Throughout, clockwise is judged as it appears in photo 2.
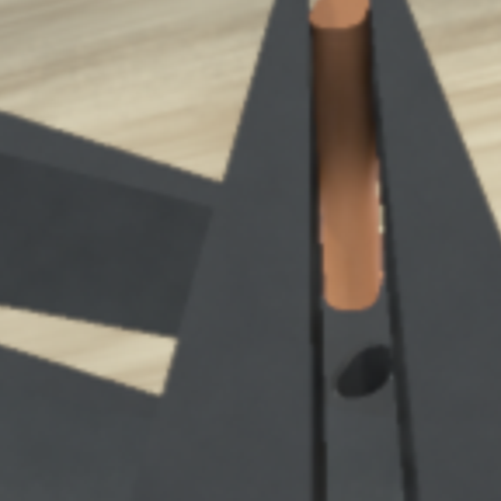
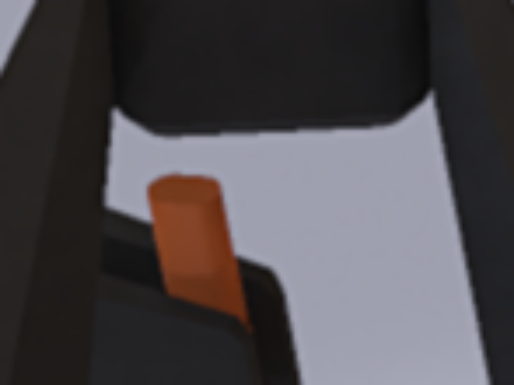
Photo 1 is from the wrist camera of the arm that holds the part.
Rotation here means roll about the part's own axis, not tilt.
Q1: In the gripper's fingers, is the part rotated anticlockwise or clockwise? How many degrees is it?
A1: Anticlockwise, 11°

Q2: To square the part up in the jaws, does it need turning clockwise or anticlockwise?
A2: Clockwise
